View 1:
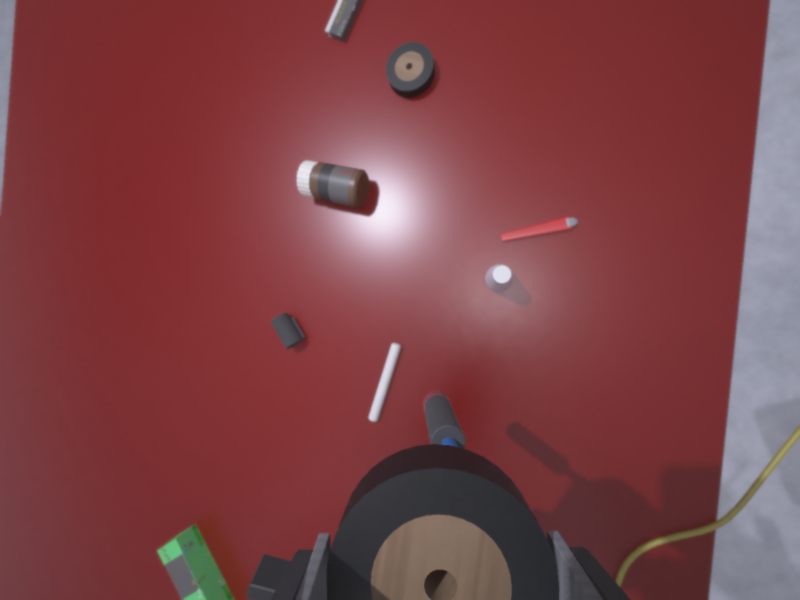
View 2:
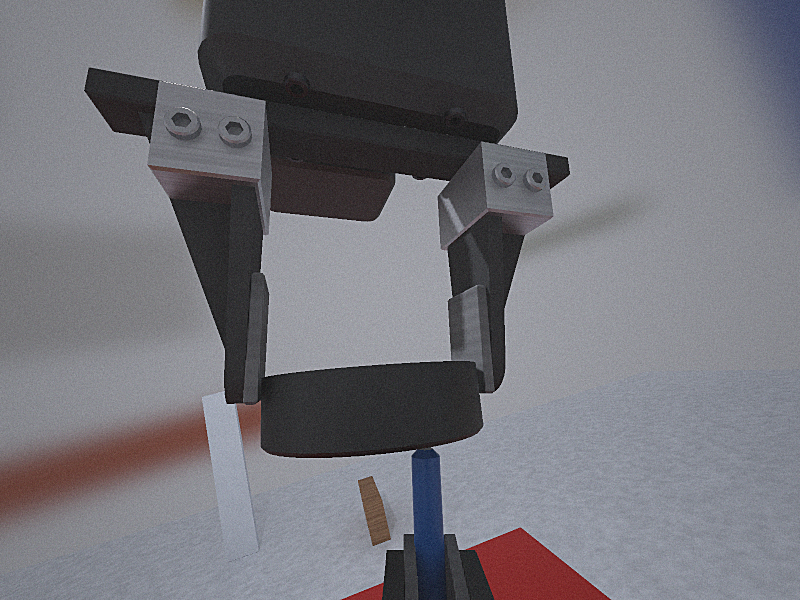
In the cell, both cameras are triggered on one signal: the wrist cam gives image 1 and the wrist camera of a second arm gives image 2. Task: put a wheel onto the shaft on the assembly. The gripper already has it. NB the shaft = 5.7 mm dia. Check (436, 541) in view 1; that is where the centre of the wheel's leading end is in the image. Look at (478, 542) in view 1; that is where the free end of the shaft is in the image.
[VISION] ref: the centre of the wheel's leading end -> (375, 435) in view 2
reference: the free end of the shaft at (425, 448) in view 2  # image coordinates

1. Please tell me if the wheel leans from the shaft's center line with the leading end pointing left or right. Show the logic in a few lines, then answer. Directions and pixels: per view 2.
Leading end at (375, 435)
10 mm back along its center line: (372, 384)
If it were straight, that would be at (374, 384)
The difference has a component of 2.3 px left
At about 4.86 px/mm, that's 2.3 / 4.86 = 0.5 mm
Its back end leans asin(0.5 / 10) = 3° that way, so its leading end points right
Answer: right

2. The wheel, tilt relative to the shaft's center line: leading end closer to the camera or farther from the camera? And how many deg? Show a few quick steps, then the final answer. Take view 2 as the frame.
If it were straight, the wheel would be seen about 81° from end-on
It's seen about 83° from end-on
Its back end leans 83 - 81 = 2° farther from the camera, so its leading end points closer to the camera
Answer: 2 degrees closer

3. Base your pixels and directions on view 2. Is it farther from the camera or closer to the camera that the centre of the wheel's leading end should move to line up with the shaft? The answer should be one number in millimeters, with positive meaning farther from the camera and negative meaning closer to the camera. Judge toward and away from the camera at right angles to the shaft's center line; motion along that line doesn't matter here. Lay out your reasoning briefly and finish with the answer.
View 2: leading end at (375, 435), shaft at (425, 448)
View 1: leading end at (436, 541), shaft at (478, 542)
Let g be the gap along the axis, d the offset away from view 2's camera, and s the offset to the right in view 2
s ≈ -9.9 mm
In view 2 it looks 2.6 mm out along the axis: 0.98 g + 0.18 d + 0.01 s = 2.6
In view 1 it looks -2.3 mm out along the axis: 0.59 g - 0.68 d + 0.44 s = -2.3
Solving: g = 2.9 mm, d = -0.5 mm
Answer: 0.5

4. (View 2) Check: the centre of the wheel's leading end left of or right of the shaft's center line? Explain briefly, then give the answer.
Leading end at (375, 435), shaft at (425, 448)
Gap along the axis ≈ 2.8 mm
Pushed straight on, it lands at (375, 450)
Its miss has a component of 49.9 px left
Scale that way ≈ 5.04 px/mm
Offset = 49.9 / 5.04 = 9.9 mm
Answer: left

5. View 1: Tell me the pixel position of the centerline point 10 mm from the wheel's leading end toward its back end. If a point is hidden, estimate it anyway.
(439, 575)

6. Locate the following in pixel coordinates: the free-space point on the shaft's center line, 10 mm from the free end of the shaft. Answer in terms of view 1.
(489, 577)

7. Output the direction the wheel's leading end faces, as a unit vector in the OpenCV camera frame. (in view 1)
[0.05, 0.03, 1.00]

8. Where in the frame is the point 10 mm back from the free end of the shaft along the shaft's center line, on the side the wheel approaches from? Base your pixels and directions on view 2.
(422, 396)

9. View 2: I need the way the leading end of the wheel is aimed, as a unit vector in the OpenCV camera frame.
[0.08, 0.97, -0.24]

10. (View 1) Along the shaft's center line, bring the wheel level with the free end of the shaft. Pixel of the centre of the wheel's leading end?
(435, 532)
